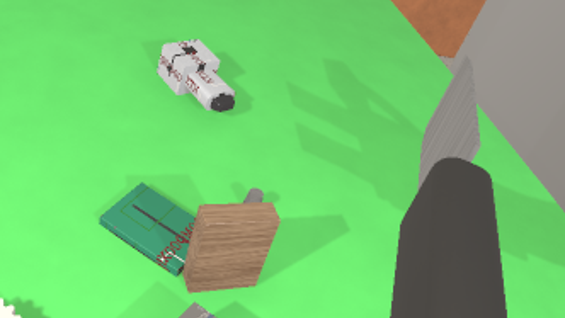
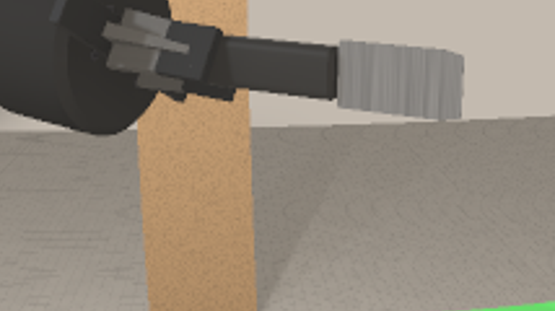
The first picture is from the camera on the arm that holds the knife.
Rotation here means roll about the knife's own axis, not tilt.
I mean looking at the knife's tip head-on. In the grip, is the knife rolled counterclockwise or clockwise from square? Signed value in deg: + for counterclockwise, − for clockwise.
27
